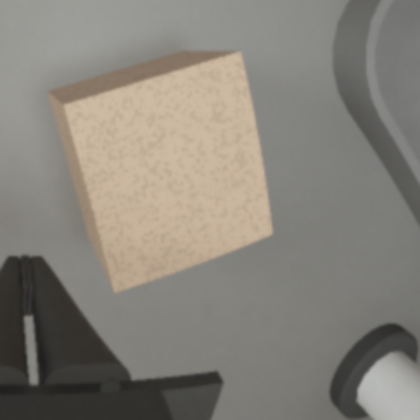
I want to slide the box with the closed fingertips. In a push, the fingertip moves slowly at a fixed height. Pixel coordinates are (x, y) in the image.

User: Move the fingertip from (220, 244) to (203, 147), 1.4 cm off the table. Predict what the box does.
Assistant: It slides, and turns counterclockwise by about 25° (seen from above).
